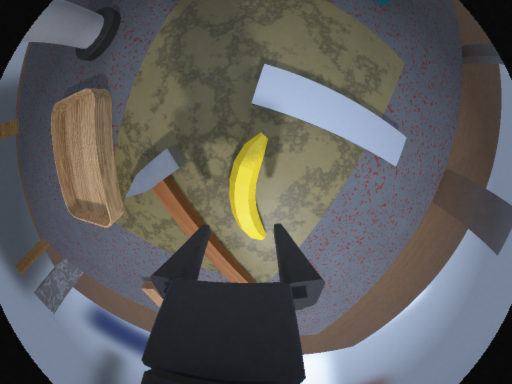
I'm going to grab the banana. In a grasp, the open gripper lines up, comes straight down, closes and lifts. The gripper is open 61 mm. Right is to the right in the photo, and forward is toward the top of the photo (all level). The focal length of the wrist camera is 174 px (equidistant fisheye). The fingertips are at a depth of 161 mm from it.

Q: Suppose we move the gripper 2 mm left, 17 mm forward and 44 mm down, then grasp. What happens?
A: It's held firmly, and lifts cleanly.

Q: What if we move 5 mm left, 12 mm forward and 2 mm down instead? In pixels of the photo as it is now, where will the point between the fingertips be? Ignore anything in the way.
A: (235, 217)

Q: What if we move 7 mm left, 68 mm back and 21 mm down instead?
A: (239, 262)
